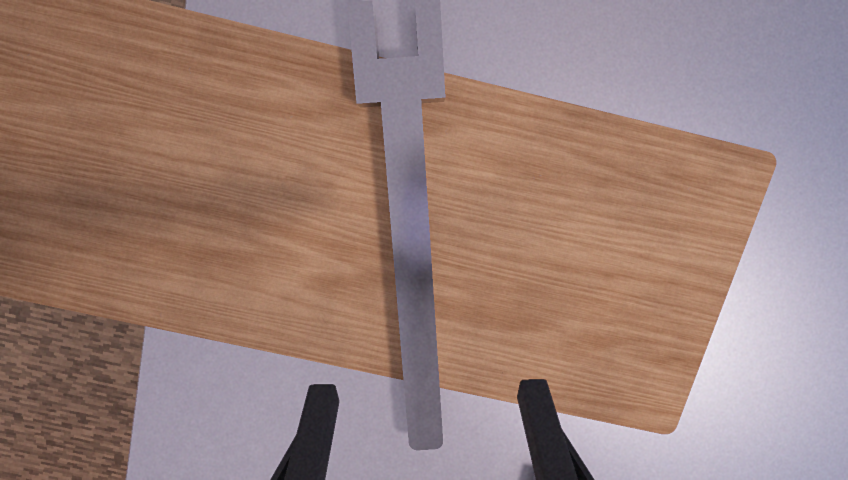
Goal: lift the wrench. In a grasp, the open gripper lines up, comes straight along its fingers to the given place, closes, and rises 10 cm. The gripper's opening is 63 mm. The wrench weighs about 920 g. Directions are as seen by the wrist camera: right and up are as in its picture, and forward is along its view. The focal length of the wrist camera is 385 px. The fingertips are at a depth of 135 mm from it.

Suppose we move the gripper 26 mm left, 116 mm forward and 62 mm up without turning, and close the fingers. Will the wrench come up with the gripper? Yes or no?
Yes

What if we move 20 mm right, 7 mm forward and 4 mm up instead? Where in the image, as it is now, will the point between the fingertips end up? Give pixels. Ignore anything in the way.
(481, 371)

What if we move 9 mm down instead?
(427, 416)

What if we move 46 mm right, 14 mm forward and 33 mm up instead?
(546, 292)

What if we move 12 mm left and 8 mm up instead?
(394, 368)

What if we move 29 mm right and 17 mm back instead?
(523, 412)

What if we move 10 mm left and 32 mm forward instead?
(403, 361)

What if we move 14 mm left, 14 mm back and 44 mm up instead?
(382, 269)
